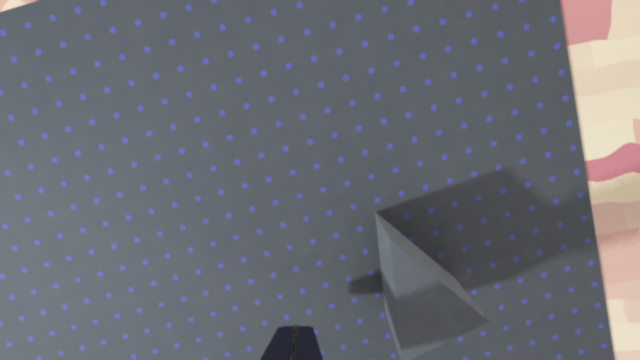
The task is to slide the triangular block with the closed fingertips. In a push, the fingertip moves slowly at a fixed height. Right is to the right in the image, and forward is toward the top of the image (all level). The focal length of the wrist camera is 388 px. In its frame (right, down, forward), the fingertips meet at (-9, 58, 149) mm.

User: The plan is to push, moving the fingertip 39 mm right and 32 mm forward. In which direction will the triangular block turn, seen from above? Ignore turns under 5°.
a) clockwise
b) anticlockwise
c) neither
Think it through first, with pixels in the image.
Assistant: The push goes from (296, 331) to (400, 251).
In the image, it goes mostly right.
The center of mass is at (415, 286).
The push's line passes above the center of mass.
Pushing right, above the center of mass, turns it clockwise.
Answer: a
